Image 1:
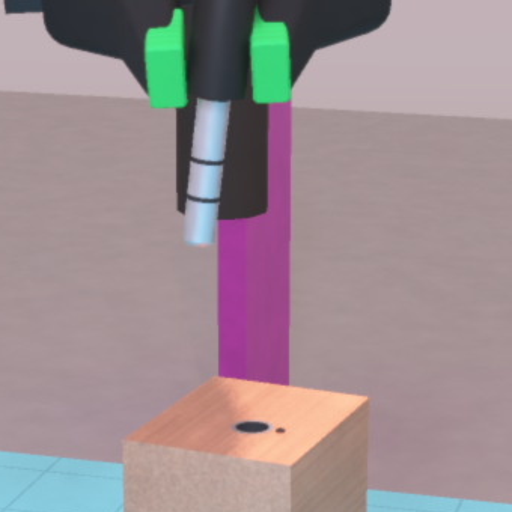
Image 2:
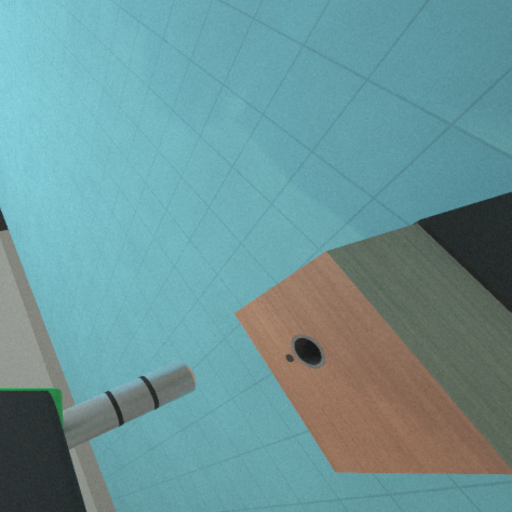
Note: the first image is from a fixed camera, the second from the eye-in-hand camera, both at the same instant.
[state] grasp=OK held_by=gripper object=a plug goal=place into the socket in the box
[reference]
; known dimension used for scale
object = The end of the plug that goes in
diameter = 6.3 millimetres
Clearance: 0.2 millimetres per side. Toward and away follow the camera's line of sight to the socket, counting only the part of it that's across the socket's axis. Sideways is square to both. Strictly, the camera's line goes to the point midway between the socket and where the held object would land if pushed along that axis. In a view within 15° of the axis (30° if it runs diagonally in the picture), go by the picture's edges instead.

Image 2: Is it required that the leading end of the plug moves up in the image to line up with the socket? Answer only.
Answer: No

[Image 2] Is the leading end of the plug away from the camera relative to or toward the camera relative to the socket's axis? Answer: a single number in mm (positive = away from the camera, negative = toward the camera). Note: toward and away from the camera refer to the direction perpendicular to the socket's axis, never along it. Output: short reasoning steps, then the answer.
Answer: Image 2: leading end at [188, 373], socket at [307, 351]
Image 1: leading end at [198, 243], socket at [252, 427]
Let g be the gap along the axis, d the offset away from image 2's camera, and s the offset downward in image 2
s ≈ -4.5 mm
In image 2 it looks 20.2 mm out along the axis: 0.71 g + 0.71 d + 0.02 s = 20.2
In image 1 it looks 36.2 mm out along the axis: 0.94 g - 0.14 d + 0.31 s = 36.2
Solving: g = 38.5 mm, d = -9.9 mm
=> -9.9

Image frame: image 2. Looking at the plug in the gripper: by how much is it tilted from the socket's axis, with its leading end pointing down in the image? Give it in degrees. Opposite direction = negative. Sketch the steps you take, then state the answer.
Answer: Leading end at [188, 373]
20 mm back along its center line: [98, 414]
If it were straight, that would be at [98, 408]
The difference has a component of 5.6 px down in the image
At about 5.94 px/mm, that's 5.6 / 5.94 = 0.9 mm
Its back end leans asin(0.9 / 20) = 3° that way, so its leading end points up in the image
=> -3

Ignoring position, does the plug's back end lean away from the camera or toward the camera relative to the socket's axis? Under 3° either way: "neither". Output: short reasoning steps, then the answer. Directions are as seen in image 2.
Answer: If it were straight, the plug would be seen about 60° from end-on
It's seen about 66° from end-on
Its back end leans 66 - 60 = 6° away from the camera, so its leading end points toward the camera
=> Away
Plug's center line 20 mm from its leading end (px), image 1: [209, 144]
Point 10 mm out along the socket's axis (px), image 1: [252, 380]
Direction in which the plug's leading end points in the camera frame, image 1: [-0.12, 0.96, 0.27]
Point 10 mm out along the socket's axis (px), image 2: [277, 363]
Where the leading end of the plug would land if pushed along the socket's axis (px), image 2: [326, 320]
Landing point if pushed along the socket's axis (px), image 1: [199, 427]

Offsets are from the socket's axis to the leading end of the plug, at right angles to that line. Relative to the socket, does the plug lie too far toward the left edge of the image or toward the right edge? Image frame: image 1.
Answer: It lies too far toward the left edge.
